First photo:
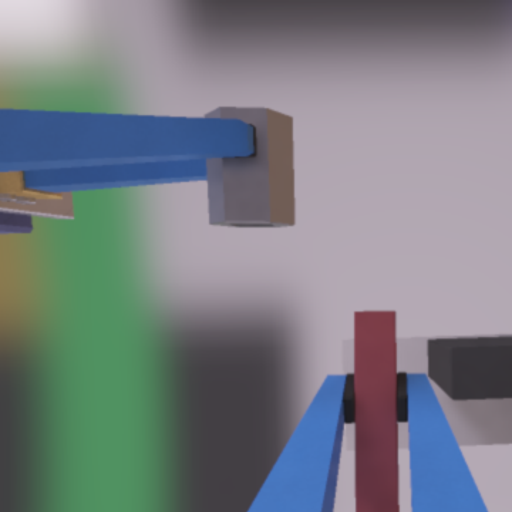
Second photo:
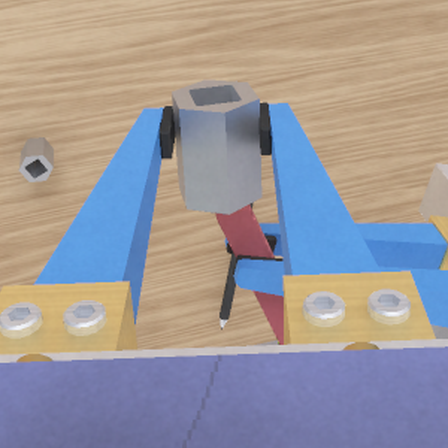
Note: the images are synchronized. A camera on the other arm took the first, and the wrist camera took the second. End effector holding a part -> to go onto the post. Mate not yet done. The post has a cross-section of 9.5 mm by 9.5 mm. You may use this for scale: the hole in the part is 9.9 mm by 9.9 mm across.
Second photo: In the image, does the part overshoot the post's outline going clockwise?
No.
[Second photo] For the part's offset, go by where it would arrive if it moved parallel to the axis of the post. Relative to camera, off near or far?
Near
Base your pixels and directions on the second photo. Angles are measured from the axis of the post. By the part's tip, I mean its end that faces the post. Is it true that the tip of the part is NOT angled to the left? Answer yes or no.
no
